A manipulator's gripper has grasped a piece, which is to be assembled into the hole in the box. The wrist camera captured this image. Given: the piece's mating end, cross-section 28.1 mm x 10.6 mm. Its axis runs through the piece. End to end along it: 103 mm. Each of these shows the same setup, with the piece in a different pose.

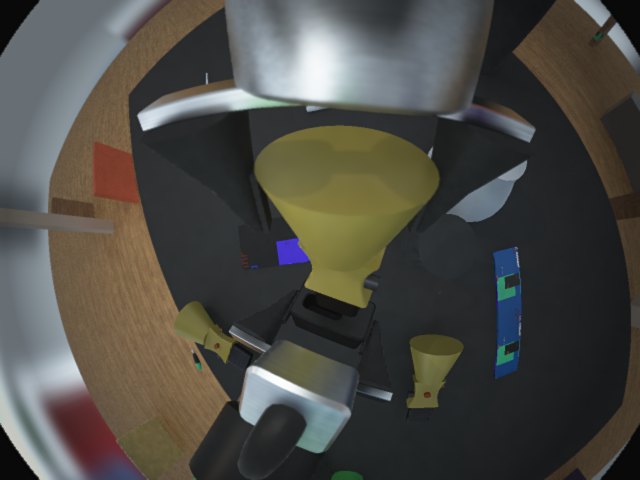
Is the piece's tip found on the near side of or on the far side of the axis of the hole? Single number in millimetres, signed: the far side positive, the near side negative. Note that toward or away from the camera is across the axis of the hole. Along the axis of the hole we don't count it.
-3
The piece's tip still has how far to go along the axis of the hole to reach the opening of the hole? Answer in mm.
12 mm

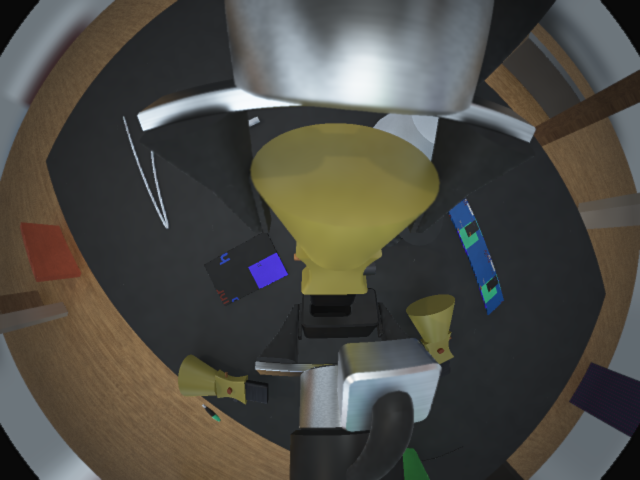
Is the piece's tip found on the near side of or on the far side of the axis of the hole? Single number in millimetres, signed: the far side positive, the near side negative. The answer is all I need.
0
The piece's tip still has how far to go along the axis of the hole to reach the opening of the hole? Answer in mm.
17 mm

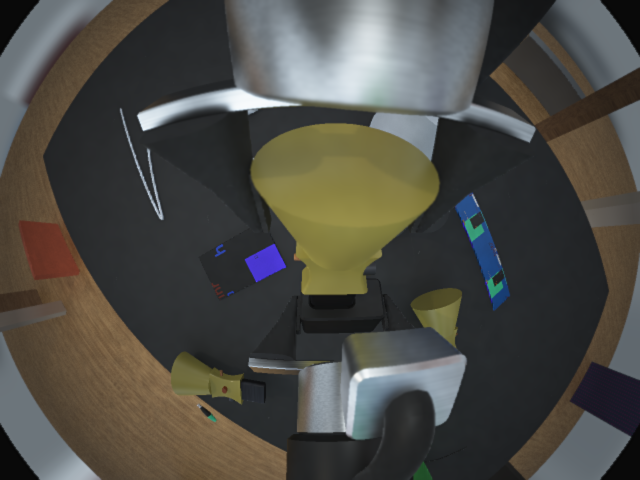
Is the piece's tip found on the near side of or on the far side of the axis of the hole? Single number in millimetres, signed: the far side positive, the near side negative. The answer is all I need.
0
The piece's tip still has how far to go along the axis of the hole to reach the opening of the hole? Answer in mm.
1 mm

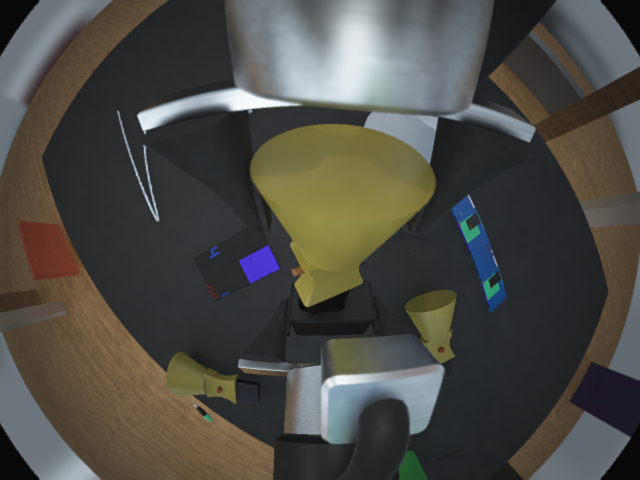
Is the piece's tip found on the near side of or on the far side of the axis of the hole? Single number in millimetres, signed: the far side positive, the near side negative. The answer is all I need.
-1
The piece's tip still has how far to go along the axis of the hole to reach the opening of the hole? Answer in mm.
3 mm

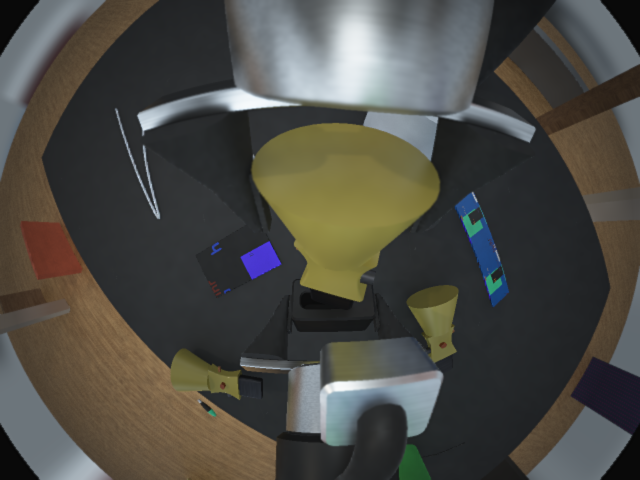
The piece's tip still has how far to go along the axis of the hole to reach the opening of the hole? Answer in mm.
2 mm

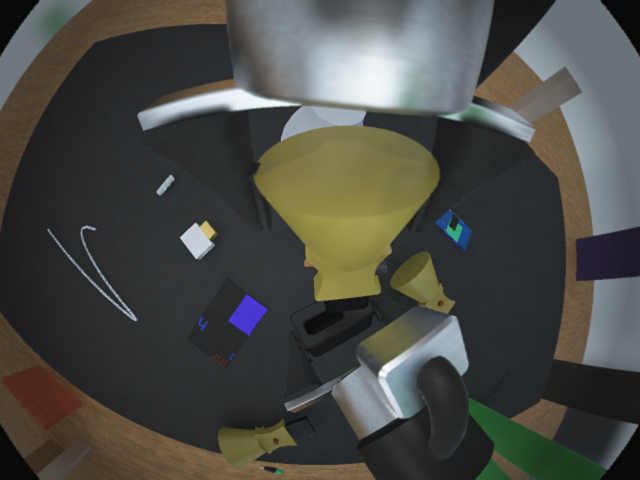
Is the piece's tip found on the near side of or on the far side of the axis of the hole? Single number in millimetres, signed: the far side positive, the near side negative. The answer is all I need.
1
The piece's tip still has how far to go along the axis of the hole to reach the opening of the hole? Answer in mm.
16 mm

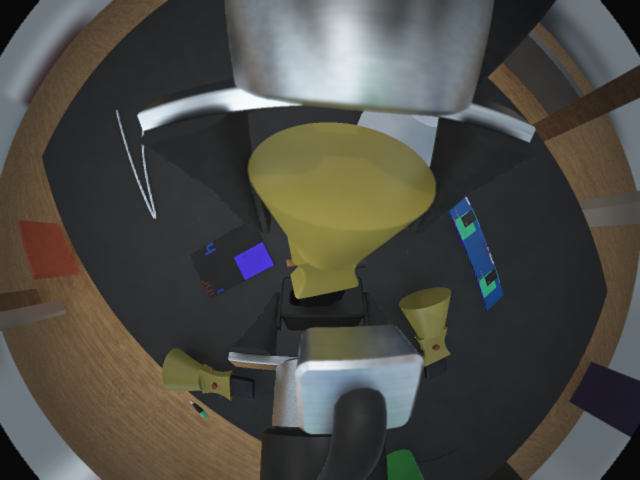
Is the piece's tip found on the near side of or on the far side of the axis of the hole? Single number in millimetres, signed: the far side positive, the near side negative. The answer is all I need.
-1
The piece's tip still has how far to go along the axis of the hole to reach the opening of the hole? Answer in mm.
2 mm

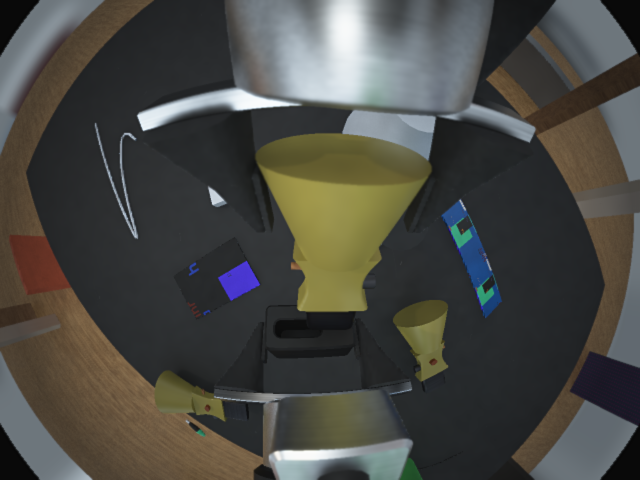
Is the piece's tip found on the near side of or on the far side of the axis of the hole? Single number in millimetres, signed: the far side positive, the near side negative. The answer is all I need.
1
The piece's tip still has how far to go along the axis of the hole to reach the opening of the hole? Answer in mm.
2 mm
